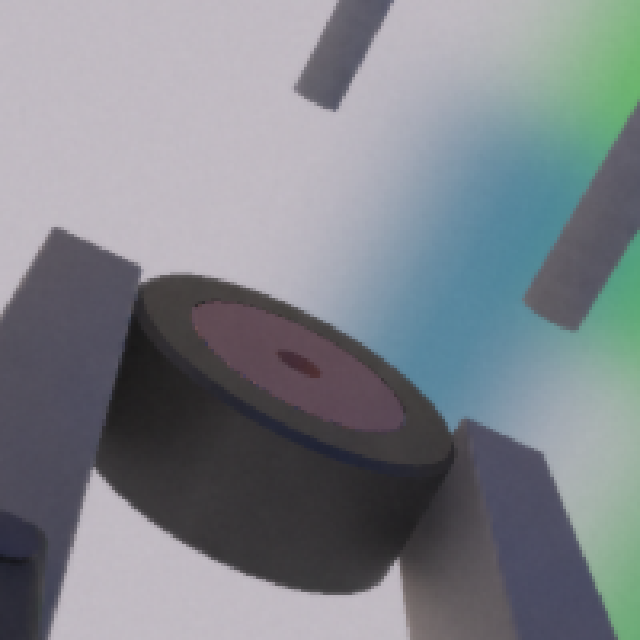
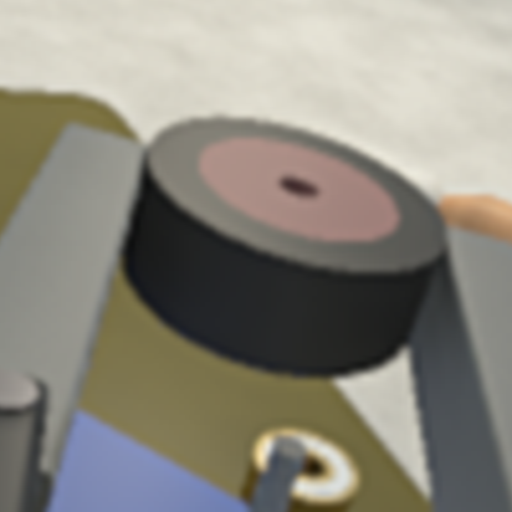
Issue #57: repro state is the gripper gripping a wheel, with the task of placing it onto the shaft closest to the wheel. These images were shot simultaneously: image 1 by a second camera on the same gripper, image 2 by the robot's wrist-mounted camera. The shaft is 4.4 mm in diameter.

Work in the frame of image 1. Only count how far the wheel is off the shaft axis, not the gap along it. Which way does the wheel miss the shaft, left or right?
right
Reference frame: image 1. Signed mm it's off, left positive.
-10.1 mm
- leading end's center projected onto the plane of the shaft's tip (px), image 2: (213, 447)
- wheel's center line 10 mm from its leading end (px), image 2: (289, 217)
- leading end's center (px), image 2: (264, 293)
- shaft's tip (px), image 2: (290, 445)
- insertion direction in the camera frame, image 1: [0.44, -0.84, -0.32]
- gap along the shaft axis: 22.2 mm
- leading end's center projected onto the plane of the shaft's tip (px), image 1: (412, 156)
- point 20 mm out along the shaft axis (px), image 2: (338, 311)
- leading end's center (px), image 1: (299, 363)
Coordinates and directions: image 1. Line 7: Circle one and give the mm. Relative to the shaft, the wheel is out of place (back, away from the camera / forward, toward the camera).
Forward, toward the camera, 2.7 mm
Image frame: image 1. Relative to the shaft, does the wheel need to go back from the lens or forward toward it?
Back from the lens, 2.7 mm.
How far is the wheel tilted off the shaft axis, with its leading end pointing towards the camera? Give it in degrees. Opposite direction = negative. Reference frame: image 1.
0
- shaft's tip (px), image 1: (315, 99)
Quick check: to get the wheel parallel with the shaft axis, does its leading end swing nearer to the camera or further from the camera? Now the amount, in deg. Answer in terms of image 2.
0°
